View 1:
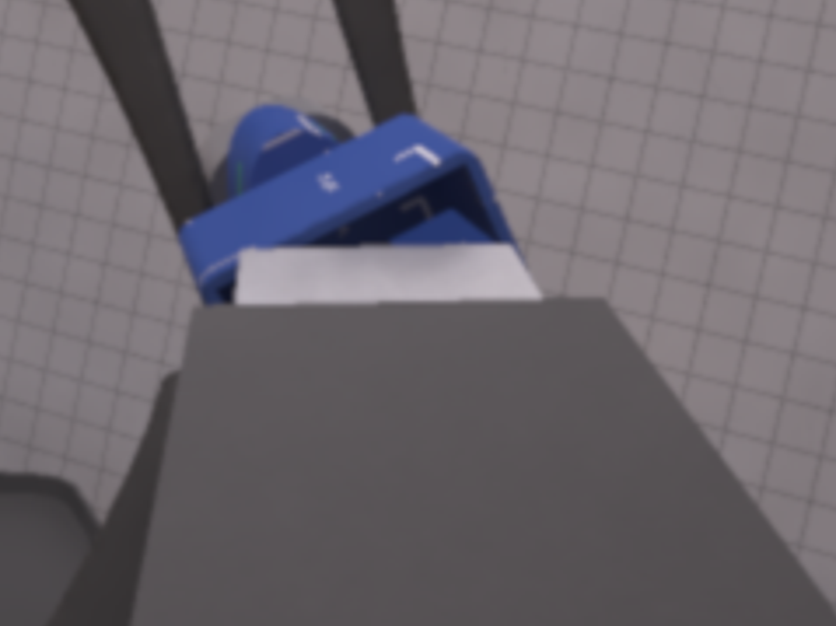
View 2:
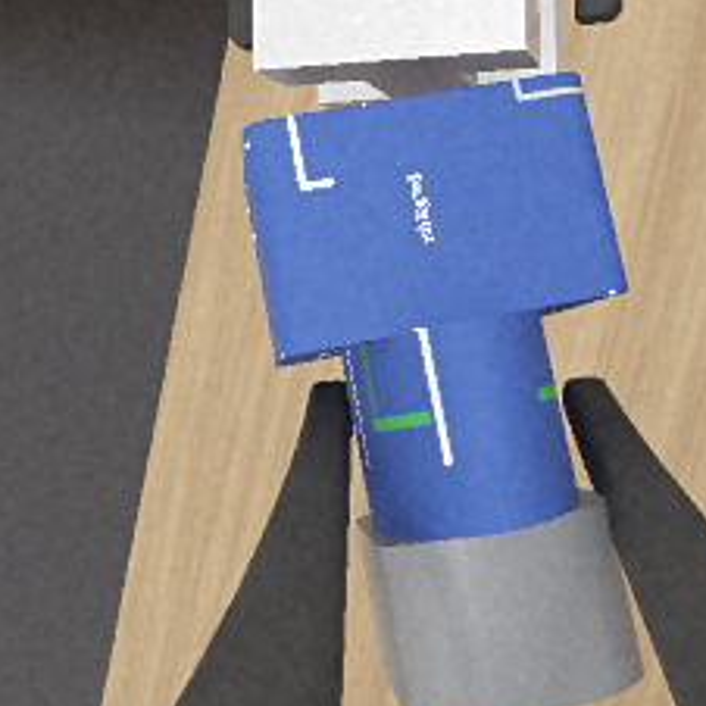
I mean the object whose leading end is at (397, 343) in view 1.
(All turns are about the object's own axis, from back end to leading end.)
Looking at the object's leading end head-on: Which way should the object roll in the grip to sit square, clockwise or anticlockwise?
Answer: Clockwise
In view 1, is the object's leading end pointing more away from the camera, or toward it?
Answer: Toward
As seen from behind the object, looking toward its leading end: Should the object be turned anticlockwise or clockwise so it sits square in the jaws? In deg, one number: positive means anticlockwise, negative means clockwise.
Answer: 6
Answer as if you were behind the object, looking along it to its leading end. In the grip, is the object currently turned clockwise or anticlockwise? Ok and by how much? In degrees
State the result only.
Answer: 6° clockwise
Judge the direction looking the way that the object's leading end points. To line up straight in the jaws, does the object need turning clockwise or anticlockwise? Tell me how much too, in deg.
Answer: 6° anticlockwise
